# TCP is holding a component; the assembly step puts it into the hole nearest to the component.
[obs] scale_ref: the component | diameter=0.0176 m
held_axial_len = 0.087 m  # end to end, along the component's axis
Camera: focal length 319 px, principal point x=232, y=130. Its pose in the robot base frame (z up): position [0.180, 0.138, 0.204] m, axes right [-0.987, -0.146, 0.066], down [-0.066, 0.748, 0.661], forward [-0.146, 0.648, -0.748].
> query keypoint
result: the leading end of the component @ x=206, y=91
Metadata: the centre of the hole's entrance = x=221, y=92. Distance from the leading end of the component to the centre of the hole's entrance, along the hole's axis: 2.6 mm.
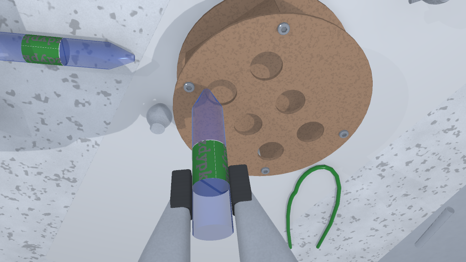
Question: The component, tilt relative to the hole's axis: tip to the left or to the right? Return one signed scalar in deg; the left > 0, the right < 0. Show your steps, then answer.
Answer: Tip at x=206, y=91
50 mm back along its center line: x=209, y=160
If it were straight, that would be at x=206, y=150
The difference has a component of 2.1 px to the right
At about 2.05 px/mm, that's 2.1 / 2.05 = 1.0 mm
Its back end leans asin(1.0 / 50) = 1° that way, so its tip points to the left
=> 1

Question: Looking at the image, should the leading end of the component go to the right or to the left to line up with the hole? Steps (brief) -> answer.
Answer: Tip at x=206, y=91, hole at x=221, y=92
Gap along the axis ≈ 2.6 mm
Pushed straight in, it lands at x=206, y=88
Its miss has a component of 14.8 px to the left
Scale that way ≈ 1.65 px/mm
Offset = 14.8 / 1.65 = 9.0 mm
=> Right

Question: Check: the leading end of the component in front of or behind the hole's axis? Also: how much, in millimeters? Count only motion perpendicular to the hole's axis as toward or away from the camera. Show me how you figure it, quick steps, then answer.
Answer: Tip at x=206, y=91, hole at x=221, y=92
Gap along the axis ≈ 2.6 mm
Pushed straight in, it lands at x=206, y=88
Its miss has a component of 4.6 px toward the viewer
Scale that way ≈ 1.37 px/mm
Offset = 4.6 / 1.37 = 3.4 mm
=> 3.4 mm in front

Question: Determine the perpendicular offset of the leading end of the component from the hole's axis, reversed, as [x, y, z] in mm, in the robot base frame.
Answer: [-9.4, 2.1, 0.0]

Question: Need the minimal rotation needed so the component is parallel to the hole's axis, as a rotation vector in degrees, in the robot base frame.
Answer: [9, 2, 0]

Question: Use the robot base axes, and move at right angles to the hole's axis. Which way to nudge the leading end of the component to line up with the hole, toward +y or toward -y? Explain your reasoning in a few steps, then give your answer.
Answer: Move to the right ≈ 9.0 mm, along [-0.99, -0.14, 0.00]
Move away from the viewer ≈ 3.4 mm, along [-0.14, 0.99, 0.00]
y: 9.0 × -0.14 + 3.4 × 0.99 = 2.1 mm
=> +y

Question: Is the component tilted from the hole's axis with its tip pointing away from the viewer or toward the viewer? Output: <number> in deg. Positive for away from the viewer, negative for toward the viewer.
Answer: -9

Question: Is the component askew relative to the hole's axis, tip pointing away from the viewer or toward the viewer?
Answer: Toward

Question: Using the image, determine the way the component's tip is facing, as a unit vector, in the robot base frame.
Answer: [0.04, -0.16, -0.99]
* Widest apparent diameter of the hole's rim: 31 px
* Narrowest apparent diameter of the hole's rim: 26 px
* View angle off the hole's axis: 35°
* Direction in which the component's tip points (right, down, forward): [-0.09, -0.77, 0.63]
